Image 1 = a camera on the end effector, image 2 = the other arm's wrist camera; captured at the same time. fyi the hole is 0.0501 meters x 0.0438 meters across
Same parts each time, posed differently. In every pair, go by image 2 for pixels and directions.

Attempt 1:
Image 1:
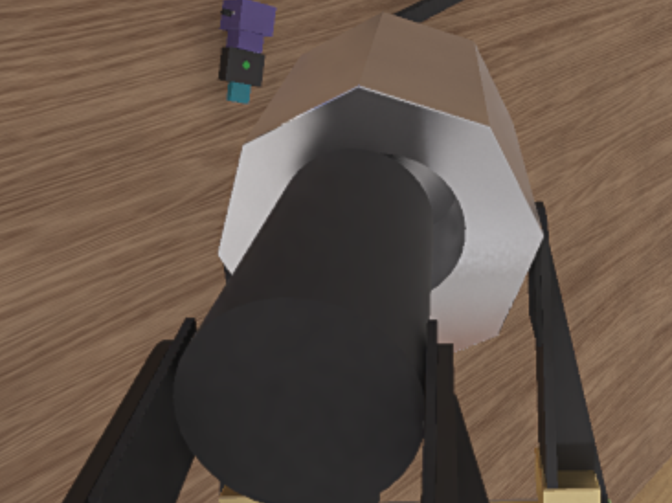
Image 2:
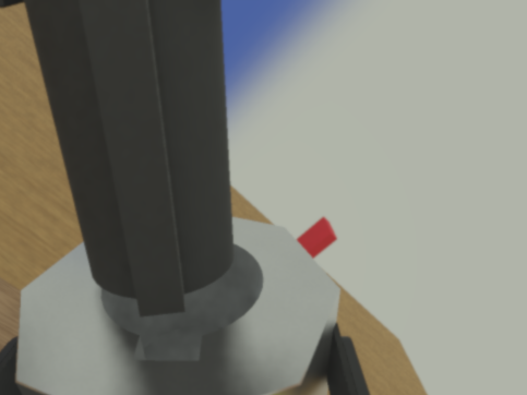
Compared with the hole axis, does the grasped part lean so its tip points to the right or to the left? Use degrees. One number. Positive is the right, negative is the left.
-1

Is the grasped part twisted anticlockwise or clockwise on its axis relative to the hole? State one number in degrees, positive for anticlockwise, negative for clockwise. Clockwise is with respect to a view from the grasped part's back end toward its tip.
10

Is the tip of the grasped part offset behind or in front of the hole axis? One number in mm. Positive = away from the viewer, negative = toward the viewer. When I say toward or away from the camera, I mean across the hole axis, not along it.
6.1

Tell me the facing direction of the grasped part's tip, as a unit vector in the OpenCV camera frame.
[0.05, 0.86, 0.51]

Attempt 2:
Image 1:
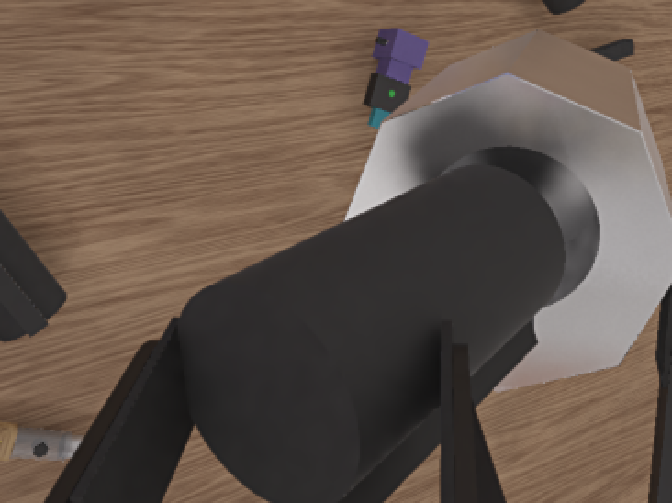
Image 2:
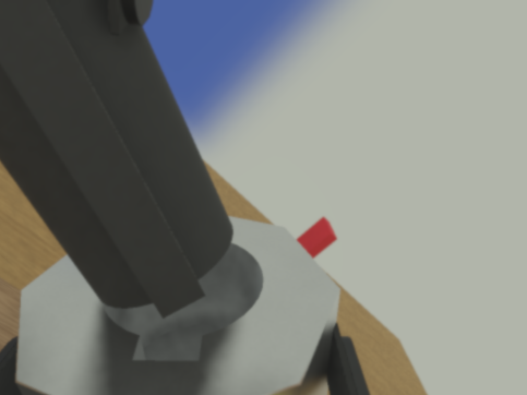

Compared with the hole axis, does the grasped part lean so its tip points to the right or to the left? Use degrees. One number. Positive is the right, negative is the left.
18

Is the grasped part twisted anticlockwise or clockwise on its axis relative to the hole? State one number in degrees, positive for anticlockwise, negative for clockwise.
22

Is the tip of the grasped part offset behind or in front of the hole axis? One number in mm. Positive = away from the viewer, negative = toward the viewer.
0.8

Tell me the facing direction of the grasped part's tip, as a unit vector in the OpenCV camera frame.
[0.37, 0.77, 0.51]
